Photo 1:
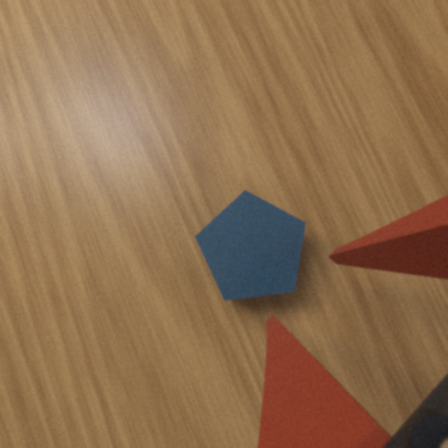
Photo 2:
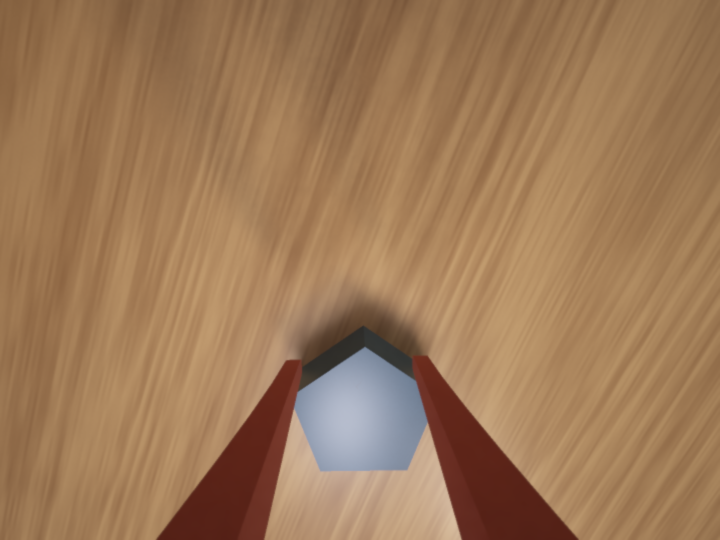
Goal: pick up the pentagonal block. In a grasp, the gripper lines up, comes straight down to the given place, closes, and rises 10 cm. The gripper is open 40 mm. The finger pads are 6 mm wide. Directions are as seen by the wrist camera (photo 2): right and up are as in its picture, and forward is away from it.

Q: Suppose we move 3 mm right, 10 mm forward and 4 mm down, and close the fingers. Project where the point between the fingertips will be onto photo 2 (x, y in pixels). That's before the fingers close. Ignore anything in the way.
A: (365, 366)

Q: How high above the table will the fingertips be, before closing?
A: 26 mm

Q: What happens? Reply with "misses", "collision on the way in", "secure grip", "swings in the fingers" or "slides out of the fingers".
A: misses

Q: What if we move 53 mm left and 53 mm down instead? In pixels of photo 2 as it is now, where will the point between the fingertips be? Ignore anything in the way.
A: (209, 511)

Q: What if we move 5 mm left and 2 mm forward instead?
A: (343, 361)

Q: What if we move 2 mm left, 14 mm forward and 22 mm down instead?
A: (352, 407)

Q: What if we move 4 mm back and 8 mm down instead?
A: (357, 387)

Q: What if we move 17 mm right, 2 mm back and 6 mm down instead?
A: (406, 382)

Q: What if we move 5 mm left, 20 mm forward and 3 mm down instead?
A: (345, 357)

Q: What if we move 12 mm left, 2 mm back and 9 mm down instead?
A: (322, 389)
